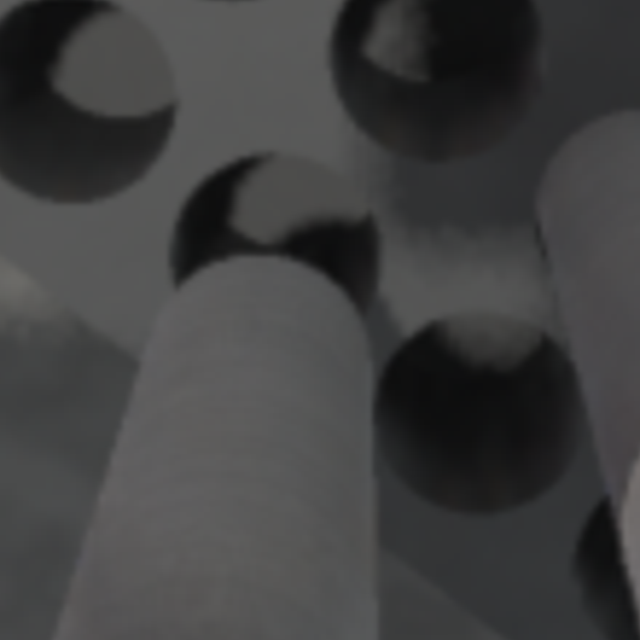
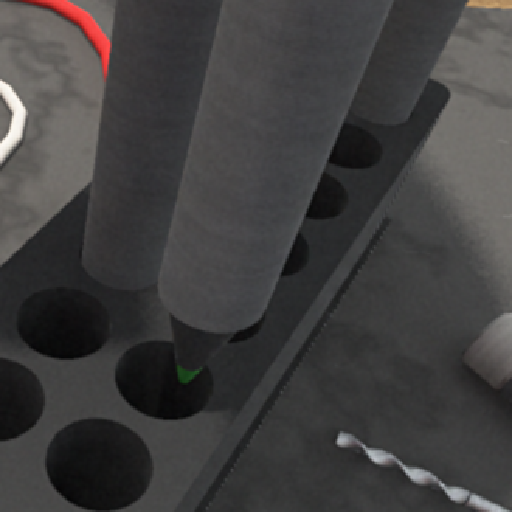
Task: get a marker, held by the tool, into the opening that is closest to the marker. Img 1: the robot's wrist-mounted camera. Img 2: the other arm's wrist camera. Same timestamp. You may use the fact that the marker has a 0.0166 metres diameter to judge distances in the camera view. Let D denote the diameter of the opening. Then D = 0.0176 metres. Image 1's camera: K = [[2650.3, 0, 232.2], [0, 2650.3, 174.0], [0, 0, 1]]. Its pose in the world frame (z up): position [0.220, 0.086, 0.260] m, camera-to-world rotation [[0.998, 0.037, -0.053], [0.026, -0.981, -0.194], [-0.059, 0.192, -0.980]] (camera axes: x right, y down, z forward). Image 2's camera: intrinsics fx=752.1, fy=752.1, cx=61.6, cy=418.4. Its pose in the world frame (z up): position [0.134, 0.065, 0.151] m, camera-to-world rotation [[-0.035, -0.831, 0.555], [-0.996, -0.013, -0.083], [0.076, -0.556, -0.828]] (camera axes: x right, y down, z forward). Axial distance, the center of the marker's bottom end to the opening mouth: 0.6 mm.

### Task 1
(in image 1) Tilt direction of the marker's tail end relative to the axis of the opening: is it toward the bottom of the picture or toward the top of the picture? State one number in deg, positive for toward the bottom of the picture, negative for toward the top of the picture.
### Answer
-1

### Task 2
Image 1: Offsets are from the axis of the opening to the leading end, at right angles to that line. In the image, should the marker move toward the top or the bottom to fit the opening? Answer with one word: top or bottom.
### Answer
top

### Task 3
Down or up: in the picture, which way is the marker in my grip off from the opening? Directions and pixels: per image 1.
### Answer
down
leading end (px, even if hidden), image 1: [268, 298]
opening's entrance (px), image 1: [275, 257]
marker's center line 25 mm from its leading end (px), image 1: [257, 375]
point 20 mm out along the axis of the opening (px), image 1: [264, 316]
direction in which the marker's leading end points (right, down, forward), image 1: [0.05, -0.18, 0.98]
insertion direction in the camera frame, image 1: [0.06, -0.19, 0.98]
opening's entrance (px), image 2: [164, 379]
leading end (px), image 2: [184, 379]
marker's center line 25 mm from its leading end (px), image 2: [217, 276]
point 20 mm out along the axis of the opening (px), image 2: [188, 300]
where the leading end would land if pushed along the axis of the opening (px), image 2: [183, 381]
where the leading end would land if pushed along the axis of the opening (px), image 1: [268, 296]
